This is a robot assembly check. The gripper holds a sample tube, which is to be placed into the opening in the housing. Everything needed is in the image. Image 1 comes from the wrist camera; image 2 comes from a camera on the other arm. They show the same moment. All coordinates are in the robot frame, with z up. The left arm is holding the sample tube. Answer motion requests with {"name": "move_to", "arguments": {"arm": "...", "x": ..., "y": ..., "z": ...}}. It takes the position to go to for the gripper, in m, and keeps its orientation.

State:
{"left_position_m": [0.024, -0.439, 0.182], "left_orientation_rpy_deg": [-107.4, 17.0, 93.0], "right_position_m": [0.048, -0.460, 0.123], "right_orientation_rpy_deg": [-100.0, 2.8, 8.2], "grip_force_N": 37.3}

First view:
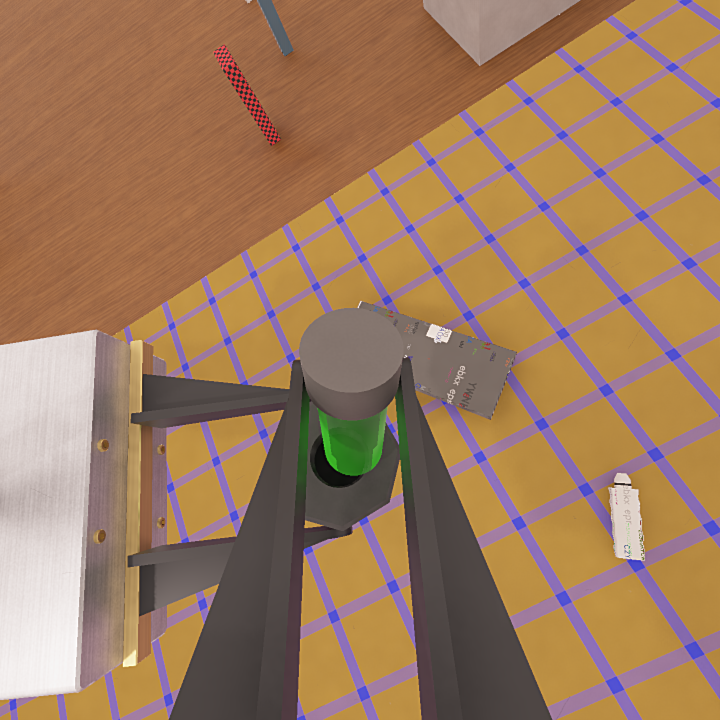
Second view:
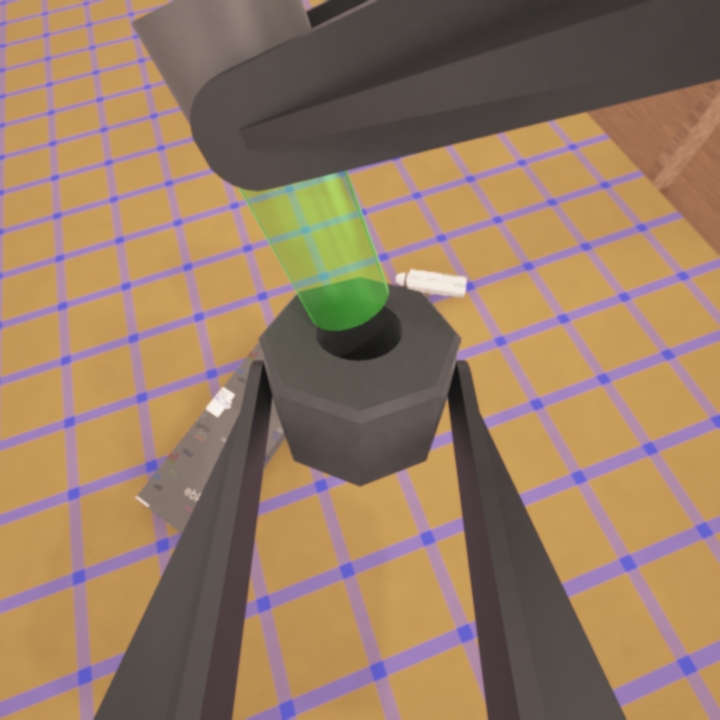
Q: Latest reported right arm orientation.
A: [-100.0, 2.8, 8.2]
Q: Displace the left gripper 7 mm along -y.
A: {"name": "move_to", "arguments": {"arm": "left", "x": 0.024, "y": -0.446, "z": 0.182}}
